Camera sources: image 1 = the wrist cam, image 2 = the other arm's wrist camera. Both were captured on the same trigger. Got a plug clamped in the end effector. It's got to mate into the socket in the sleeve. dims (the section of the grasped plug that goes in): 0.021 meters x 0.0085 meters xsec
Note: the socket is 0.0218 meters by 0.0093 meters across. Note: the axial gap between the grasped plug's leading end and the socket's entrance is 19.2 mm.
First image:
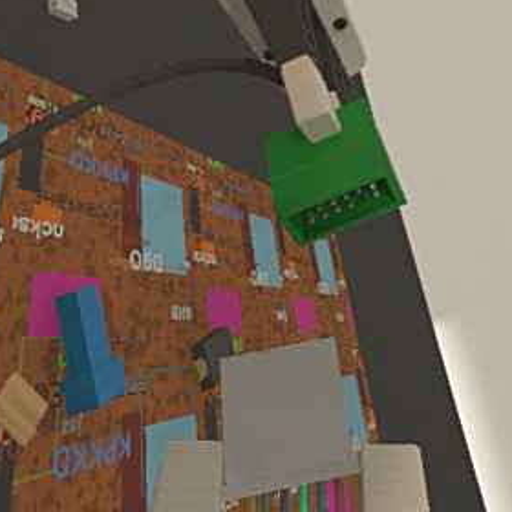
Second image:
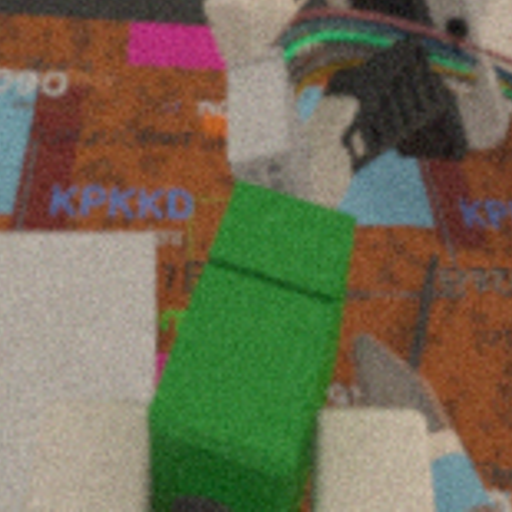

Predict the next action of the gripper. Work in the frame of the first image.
Swing the plug's back end 21 deg toward the camera, pivoting on its leading end. Turn it 16 deg counterclockwise, as seen from its back end. Shift the plug 17.2 mm right and 12.3 mm toward the camera. Then slide it straight in.

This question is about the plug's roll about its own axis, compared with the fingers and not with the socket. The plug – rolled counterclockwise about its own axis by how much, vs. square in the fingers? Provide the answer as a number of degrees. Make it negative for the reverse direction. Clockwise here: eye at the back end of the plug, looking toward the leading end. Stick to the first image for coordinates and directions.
4
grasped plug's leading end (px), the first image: (280, 349)
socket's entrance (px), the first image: (343, 209)
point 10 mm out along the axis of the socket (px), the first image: (354, 250)
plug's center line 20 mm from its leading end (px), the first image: (293, 482)
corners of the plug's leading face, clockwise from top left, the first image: (219, 358), (334, 336), (334, 341), (228, 361)
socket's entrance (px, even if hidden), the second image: (290, 268)
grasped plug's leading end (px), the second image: (274, 210)
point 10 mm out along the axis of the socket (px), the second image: (314, 190)
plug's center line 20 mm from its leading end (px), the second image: (269, 106)
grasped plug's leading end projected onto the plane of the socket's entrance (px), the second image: (228, 348)
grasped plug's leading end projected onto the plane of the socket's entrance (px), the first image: (270, 261)

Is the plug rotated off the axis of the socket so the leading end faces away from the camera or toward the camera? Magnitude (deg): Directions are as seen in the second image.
toward, 11 deg

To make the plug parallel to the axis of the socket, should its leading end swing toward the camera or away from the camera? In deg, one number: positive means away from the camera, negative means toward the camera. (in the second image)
11
